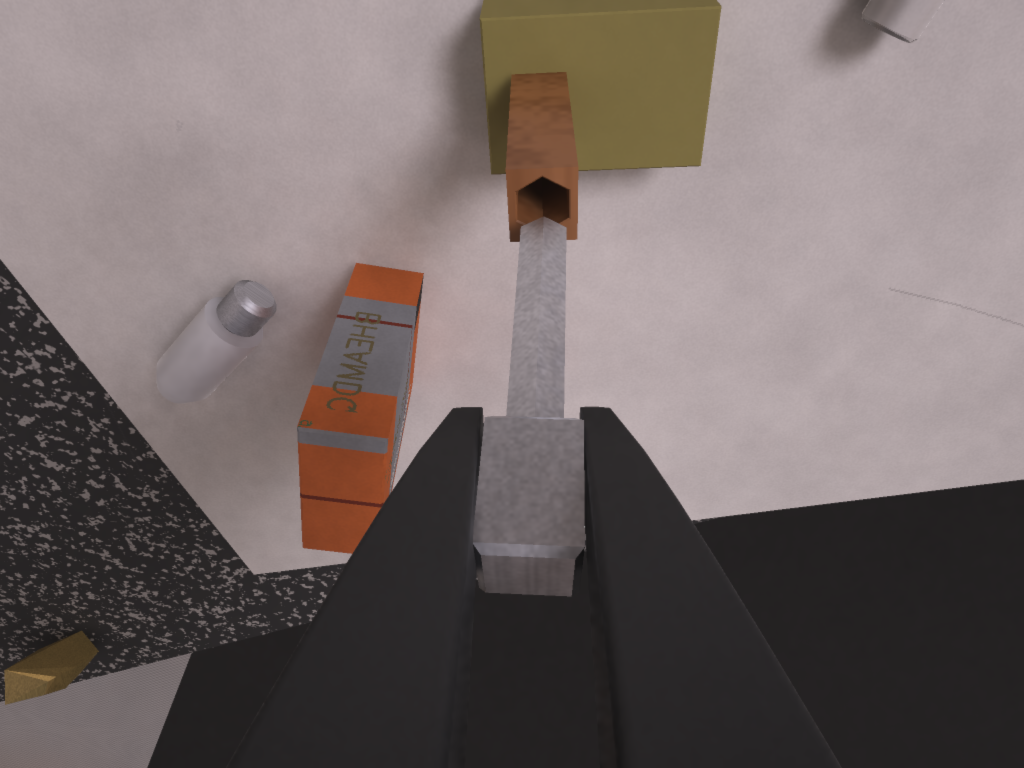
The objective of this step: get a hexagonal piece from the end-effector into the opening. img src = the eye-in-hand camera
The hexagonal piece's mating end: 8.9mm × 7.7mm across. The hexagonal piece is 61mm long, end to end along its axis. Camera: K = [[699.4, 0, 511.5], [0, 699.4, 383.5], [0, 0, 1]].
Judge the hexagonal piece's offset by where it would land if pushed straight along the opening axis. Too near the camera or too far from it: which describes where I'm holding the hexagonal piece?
Too far from it.
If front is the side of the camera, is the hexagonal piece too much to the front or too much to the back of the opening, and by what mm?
Too much to the back, 3.8 mm.
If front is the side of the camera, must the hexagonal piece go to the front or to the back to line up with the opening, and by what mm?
To the front, 3.8 mm.
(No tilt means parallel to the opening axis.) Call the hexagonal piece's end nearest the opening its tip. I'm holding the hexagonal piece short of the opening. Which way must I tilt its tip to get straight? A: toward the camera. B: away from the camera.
B
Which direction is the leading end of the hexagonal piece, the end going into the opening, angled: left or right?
right
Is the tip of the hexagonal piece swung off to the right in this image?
Yes.
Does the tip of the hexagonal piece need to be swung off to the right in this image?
No.
